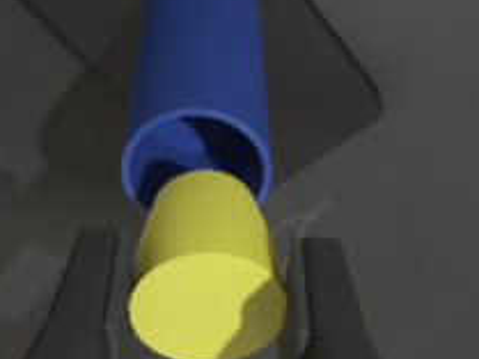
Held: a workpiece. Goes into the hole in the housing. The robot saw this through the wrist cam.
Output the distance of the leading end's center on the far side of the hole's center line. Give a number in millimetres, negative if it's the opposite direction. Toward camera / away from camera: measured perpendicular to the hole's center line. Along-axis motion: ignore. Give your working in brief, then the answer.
Leading end at (204, 212), hole at (196, 175)
Gap along the axis ≈ 4.4 mm
Pushed straight in, it lands at (204, 197)
Its miss has a component of 22.1 px to the far side
Scale that way ≈ 4.61 px/mm
Offset = 22.1 / 4.61 = 4.8 mm
Answer: 4.8
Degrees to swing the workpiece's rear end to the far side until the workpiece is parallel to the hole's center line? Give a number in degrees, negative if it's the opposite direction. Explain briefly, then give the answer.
If it were straight, the workpiece would be seen about 38° from end-on
It's seen about 38° from end-on
Its rear end leans 38 - 38 = 0°
Answer: 0
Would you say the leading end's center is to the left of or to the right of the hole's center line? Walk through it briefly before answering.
Leading end at (204, 212), hole at (196, 175)
Gap along the axis ≈ 4.4 mm
Pushed straight in, it lands at (204, 197)
Its miss has a component of 8.9 px right
Scale that way ≈ 5.62 px/mm
Offset = 8.9 / 5.62 = 1.6 mm
Answer: right
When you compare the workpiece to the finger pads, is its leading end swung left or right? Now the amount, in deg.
left, 3°
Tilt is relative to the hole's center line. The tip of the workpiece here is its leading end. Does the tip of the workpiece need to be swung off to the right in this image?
Yes.
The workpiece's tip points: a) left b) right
a
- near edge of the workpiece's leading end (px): (205, 170)
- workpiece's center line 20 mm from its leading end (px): (207, 290)
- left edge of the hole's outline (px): (128, 173)
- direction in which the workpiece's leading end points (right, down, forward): [-0.05, -0.73, 0.69]
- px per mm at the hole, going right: 5.7
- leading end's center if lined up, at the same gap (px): (196, 190)
